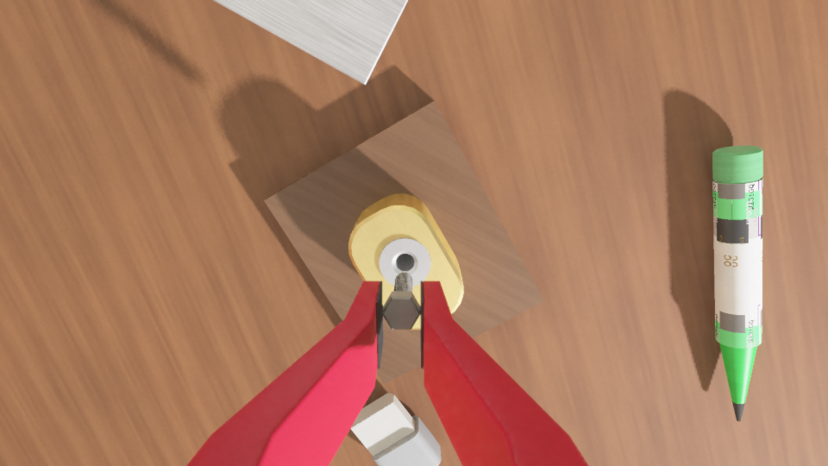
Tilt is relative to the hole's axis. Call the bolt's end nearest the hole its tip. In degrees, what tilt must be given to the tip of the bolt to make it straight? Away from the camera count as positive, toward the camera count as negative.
-4.9°
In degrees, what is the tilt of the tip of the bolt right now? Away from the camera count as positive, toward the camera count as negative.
+4.9°
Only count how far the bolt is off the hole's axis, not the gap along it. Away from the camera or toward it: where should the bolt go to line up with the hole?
Toward it
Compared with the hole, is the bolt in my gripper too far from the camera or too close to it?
It's too far from the camera.
